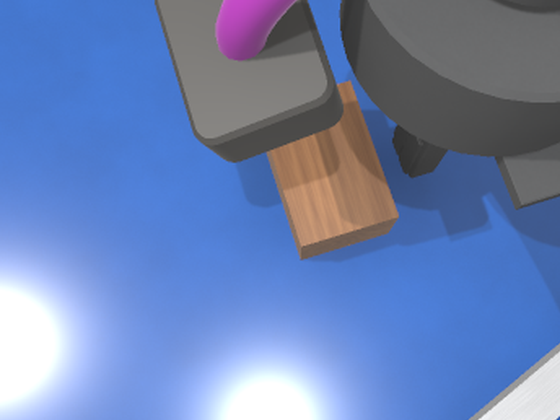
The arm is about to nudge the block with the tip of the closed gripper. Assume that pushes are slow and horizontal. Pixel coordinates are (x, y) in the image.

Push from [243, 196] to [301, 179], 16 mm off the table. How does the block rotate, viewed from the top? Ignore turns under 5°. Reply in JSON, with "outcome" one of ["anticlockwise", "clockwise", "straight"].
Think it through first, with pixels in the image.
In the image, it goes mostly right.
The center of mass is at [324, 173].
The push's line passes through the center of mass.
Pushing right, through the center of mass, slides it with almost no turn.
Answer: {"outcome": "straight"}
